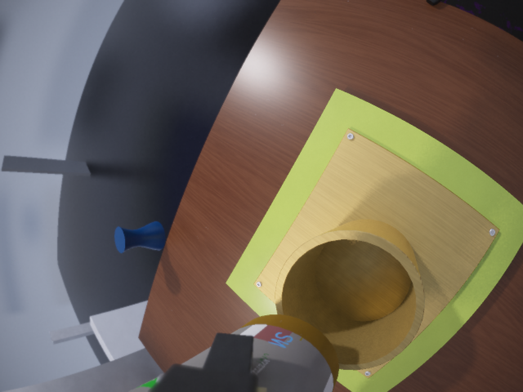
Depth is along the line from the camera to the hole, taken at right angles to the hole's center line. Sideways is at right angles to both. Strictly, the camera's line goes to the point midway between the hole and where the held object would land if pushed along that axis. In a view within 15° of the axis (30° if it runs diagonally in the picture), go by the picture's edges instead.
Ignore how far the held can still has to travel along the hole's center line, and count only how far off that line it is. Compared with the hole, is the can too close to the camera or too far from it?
Too far
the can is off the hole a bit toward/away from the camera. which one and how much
away, 45 mm
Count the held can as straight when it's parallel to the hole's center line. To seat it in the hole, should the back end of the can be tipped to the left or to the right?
left
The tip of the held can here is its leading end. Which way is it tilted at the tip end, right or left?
left
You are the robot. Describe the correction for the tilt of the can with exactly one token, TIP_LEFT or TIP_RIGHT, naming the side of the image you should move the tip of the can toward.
TIP_RIGHT
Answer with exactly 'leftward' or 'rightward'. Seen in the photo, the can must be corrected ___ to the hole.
rightward
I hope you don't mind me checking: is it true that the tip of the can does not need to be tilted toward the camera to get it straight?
No
